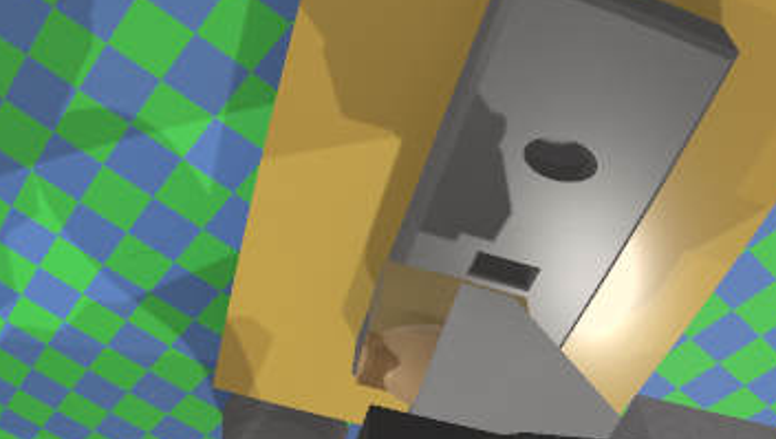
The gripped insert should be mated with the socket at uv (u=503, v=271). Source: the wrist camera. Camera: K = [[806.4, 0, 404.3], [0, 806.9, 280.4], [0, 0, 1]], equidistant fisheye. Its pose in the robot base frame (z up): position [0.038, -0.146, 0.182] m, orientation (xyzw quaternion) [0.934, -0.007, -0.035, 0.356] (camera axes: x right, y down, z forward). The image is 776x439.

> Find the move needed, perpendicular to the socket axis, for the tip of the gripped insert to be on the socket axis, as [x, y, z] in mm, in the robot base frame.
[10.6, -3.5, 0.0]

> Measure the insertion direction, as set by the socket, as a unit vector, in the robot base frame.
[0.00, 0.00, -1.00]

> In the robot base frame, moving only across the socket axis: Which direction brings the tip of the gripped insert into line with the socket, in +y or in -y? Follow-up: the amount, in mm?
-y, 3 mm

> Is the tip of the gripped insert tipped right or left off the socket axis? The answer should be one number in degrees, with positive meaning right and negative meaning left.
-3.2

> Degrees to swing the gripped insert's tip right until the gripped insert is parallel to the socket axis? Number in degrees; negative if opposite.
3.2

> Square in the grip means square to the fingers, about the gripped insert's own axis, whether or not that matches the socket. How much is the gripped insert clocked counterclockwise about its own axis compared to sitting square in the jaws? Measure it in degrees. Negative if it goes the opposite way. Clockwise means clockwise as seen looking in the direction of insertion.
0.0

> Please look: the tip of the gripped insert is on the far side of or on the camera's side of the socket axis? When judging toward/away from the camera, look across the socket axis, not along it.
camera's side

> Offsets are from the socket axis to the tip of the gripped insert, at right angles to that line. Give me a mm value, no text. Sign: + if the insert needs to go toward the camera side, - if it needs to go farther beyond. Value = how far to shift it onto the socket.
-4

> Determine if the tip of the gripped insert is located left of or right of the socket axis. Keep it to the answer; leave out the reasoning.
left

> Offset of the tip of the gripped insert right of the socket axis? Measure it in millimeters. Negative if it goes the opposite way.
-10

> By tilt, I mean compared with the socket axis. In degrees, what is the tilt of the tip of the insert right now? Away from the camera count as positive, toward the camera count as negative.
+8.1°

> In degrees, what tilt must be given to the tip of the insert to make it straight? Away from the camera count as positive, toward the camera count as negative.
-8.1°

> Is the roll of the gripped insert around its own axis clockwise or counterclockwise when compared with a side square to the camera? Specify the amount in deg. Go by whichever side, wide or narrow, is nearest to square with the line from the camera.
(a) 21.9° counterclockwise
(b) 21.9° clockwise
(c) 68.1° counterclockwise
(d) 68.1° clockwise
b

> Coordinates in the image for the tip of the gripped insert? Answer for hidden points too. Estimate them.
[447, 281]

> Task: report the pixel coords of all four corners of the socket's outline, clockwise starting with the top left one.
[479, 253], [537, 269], [527, 289], [469, 273]

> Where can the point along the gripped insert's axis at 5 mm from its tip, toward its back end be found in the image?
[448, 297]

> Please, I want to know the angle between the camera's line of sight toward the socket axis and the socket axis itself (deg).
41.2°

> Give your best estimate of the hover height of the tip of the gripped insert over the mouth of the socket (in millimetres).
7 mm

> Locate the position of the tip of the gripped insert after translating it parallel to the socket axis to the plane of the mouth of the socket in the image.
[448, 257]

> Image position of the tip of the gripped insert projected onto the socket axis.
[504, 296]

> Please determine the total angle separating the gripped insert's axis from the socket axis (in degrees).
8.8°
